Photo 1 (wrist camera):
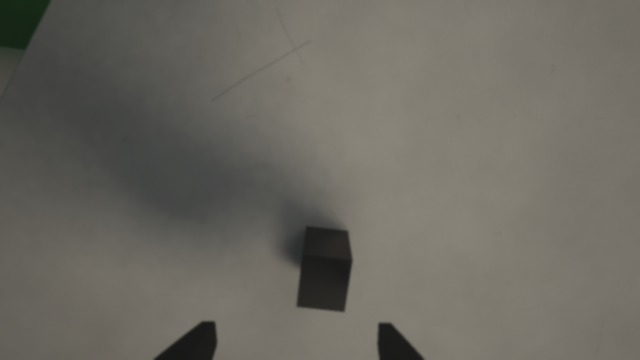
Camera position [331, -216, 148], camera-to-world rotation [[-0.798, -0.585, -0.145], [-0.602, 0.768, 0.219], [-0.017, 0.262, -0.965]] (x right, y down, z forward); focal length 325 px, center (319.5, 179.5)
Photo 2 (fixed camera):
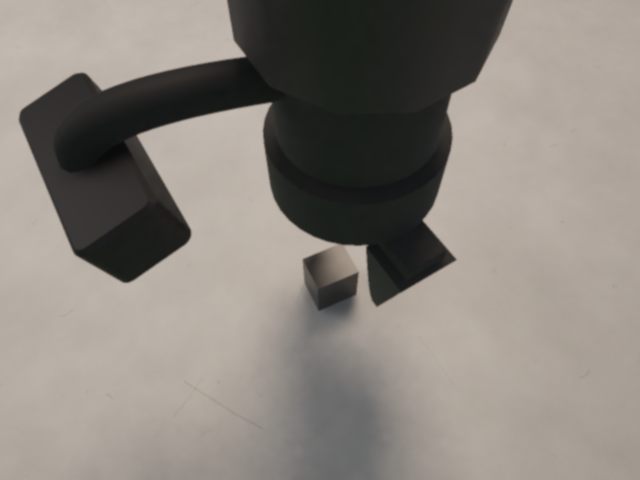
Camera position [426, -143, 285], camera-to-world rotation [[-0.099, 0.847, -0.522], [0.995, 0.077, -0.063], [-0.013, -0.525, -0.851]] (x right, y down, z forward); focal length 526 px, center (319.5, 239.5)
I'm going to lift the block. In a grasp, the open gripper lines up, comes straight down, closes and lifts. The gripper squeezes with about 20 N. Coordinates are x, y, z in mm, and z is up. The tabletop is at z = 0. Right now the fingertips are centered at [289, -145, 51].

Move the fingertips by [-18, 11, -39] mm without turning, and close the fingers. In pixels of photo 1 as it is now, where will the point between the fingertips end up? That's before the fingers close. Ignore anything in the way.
[321, 309]

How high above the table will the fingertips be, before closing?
13 mm

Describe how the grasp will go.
The fingers miss it, and close on air.

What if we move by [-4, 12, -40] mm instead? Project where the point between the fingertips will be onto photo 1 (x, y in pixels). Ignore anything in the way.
[295, 294]

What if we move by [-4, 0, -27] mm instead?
[309, 293]

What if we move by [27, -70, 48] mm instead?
[393, 162]
